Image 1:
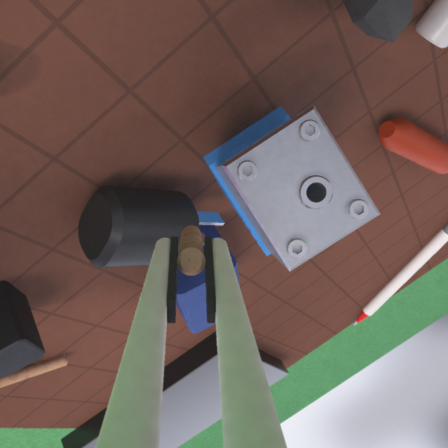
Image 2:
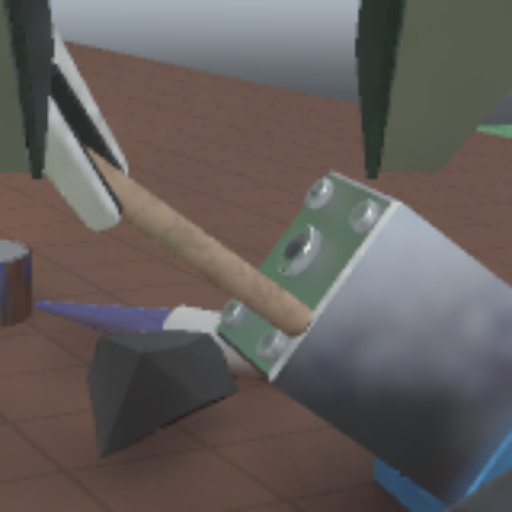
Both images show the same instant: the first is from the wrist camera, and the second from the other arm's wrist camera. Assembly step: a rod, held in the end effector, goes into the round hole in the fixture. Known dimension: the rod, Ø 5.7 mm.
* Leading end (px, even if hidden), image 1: [191, 234]
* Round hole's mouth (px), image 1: [316, 192]
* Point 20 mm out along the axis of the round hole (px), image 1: [334, 195]
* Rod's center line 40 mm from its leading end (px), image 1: [191, 256]
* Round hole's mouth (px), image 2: [293, 247]
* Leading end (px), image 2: [303, 325]
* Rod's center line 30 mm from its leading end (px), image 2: [160, 222]
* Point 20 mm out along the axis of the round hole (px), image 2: [212, 187]
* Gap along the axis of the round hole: 7.3 mm
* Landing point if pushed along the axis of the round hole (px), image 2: [336, 349]
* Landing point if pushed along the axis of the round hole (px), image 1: [191, 232]
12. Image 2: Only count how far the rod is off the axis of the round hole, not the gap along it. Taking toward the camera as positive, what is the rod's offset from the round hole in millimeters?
38.1 mm
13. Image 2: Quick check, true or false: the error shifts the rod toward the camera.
True
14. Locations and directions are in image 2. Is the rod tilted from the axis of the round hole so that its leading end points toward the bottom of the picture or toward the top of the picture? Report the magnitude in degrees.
0.0°
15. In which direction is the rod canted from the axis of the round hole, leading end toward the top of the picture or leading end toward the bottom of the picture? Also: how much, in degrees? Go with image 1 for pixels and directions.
0.0°
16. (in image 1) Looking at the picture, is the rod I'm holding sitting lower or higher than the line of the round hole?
lower
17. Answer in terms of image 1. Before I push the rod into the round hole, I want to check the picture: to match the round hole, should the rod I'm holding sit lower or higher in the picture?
higher
